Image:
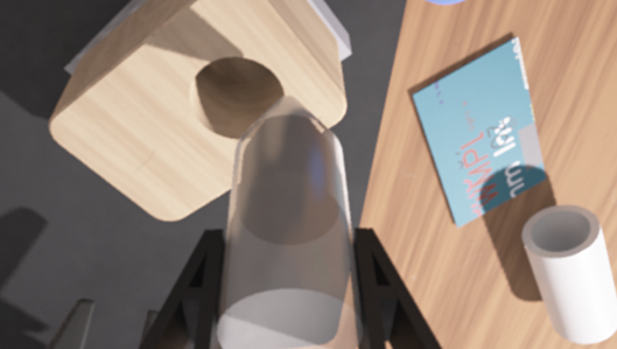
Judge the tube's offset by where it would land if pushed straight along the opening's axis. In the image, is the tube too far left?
No

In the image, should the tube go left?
Yes

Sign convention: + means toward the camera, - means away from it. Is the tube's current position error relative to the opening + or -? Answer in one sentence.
The error is +.

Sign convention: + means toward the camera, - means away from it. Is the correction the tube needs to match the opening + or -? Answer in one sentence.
The correction is -.

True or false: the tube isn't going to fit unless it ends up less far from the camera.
False
